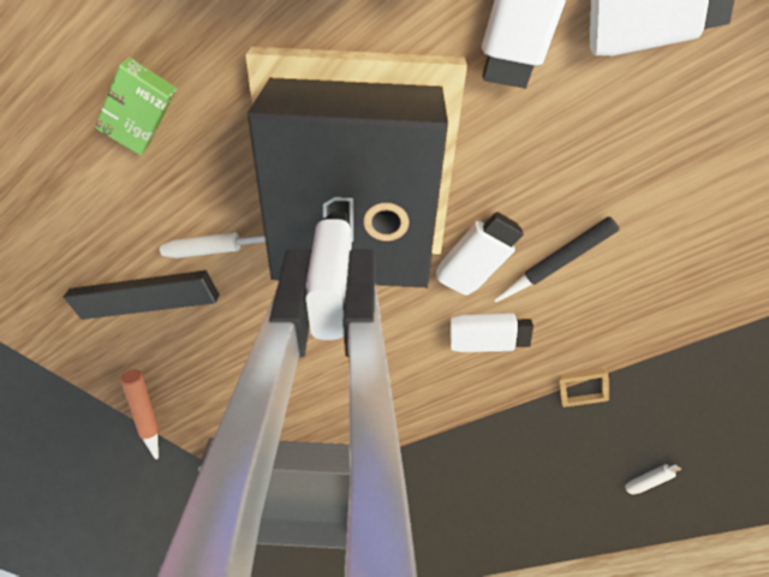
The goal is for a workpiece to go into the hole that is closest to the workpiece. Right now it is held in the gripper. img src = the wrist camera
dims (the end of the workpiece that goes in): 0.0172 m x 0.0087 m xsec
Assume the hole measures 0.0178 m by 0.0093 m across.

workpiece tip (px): [336, 231]
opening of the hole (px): [338, 219]
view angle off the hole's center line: 34°
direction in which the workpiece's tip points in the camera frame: [0.00, -0.65, 0.76]
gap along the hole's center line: 8 mm
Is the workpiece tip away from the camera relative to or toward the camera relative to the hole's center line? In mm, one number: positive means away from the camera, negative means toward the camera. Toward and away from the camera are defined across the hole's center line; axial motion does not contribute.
0
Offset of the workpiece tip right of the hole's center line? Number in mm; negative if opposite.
0
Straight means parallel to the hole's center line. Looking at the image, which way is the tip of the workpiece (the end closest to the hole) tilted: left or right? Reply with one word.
left
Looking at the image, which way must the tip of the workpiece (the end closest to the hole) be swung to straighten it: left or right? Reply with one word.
right
